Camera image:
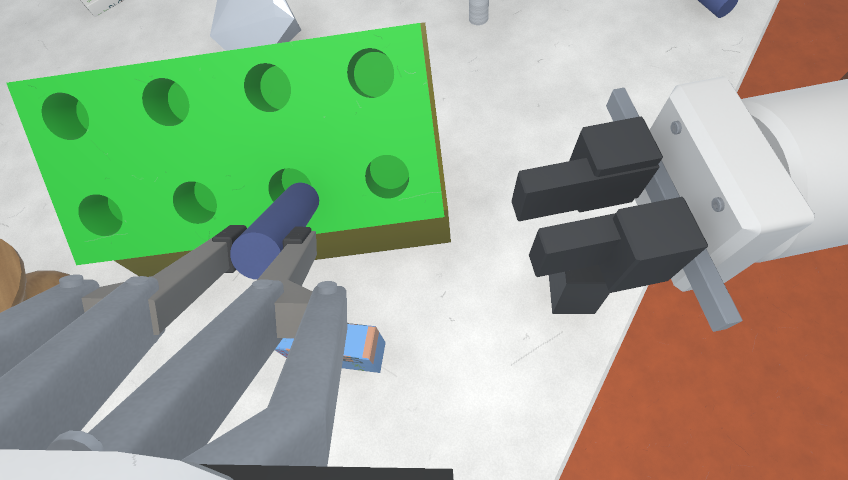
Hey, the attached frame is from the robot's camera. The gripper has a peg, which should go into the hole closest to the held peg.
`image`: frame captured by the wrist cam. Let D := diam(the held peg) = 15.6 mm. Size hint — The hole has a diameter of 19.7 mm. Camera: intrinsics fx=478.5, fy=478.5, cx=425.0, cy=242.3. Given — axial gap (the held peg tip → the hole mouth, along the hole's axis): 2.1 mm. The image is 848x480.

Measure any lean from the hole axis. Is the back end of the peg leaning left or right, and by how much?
Right, 2°
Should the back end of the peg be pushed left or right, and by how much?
Left, 2°
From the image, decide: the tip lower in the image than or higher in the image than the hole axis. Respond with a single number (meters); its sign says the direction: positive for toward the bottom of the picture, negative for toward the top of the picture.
+0.0040
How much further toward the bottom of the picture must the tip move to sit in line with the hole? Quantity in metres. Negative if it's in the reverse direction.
-0.0040
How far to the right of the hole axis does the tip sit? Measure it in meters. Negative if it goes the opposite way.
+0.0052
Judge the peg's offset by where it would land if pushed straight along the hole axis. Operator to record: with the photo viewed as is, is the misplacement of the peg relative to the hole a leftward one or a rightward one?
Rightward
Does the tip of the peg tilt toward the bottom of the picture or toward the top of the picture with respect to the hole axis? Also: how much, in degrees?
Up, 1°
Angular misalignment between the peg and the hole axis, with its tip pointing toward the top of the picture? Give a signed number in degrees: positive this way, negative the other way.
+1
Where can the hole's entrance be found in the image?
[290, 190]
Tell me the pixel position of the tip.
[301, 199]
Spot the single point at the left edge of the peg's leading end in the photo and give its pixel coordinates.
[284, 199]
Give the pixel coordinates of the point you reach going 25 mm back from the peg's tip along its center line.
[289, 215]
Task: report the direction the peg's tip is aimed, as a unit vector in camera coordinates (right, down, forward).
[-0.05, -0.33, 0.94]
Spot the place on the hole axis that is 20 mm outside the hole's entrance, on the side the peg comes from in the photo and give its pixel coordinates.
[277, 199]
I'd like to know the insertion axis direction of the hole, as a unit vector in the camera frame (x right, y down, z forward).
[-0.01, -0.31, 0.95]
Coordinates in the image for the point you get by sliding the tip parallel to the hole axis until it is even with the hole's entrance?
[302, 198]
